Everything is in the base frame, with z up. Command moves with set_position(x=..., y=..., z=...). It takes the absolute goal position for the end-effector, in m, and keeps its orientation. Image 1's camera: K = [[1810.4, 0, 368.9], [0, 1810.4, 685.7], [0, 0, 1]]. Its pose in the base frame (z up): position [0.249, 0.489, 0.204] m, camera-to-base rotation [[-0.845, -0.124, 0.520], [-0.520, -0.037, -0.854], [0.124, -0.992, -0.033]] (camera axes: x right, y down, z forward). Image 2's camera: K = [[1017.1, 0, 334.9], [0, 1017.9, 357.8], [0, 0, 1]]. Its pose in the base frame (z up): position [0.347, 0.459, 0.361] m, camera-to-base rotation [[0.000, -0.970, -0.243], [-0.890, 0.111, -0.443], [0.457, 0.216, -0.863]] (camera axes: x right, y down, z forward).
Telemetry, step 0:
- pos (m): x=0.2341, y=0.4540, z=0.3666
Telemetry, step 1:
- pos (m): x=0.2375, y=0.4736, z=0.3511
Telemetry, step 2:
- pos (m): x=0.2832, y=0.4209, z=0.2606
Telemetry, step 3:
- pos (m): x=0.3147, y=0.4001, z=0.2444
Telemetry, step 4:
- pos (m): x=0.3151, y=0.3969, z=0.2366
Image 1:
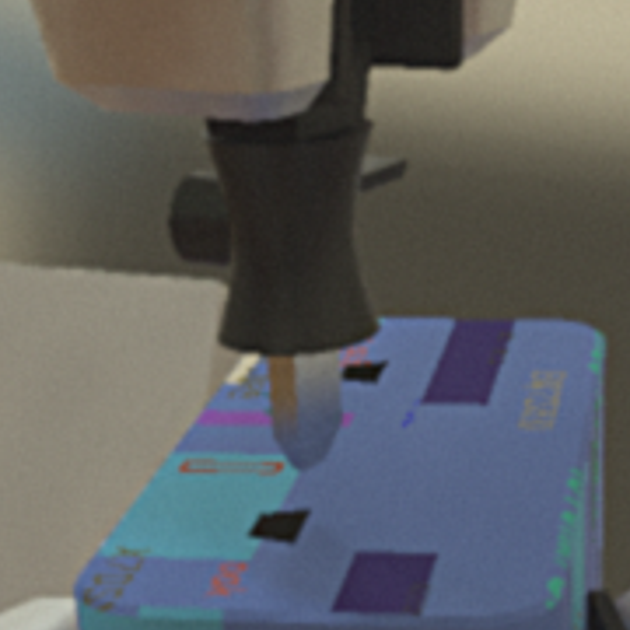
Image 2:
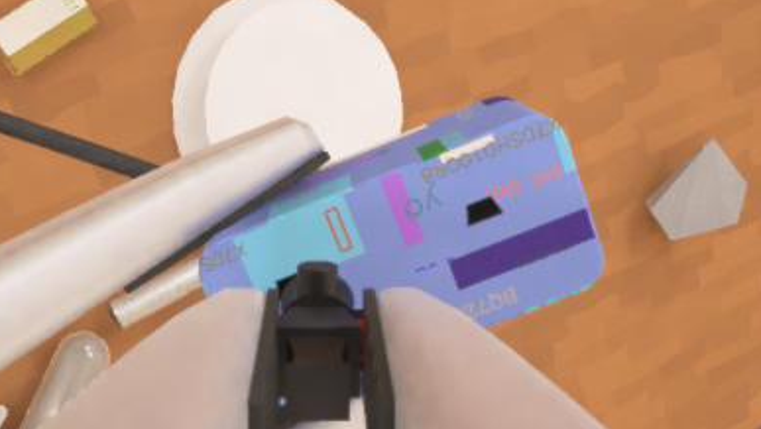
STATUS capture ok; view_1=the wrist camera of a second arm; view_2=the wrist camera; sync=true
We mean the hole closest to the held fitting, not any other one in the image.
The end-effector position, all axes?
x=0.3151, y=0.3969, z=0.2366

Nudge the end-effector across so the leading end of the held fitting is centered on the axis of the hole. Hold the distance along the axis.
set_position(x=0.3146, y=0.4008, z=0.2346)

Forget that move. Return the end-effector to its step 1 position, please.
set_position(x=0.2375, y=0.4736, z=0.3511)
